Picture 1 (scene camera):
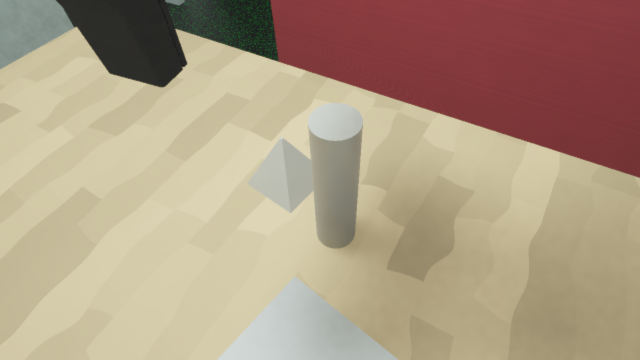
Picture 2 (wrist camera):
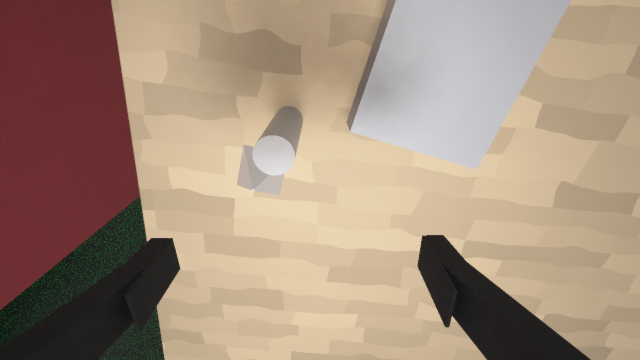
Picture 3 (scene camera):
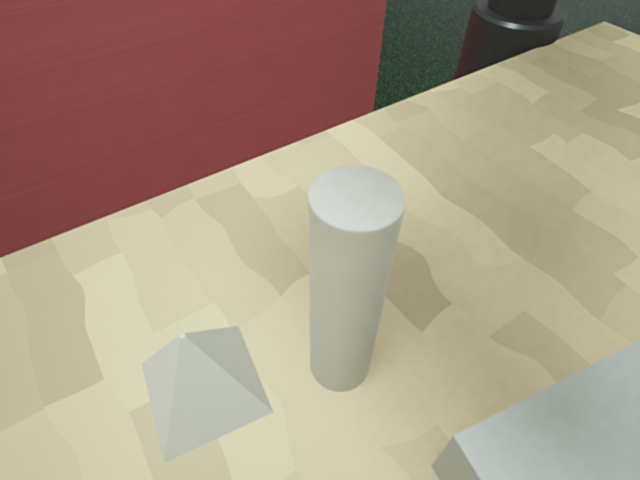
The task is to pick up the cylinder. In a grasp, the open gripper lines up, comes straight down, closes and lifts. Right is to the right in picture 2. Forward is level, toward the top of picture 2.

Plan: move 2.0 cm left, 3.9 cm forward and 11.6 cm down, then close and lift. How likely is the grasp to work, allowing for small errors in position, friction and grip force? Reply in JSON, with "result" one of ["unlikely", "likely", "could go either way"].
{"result": "unlikely"}
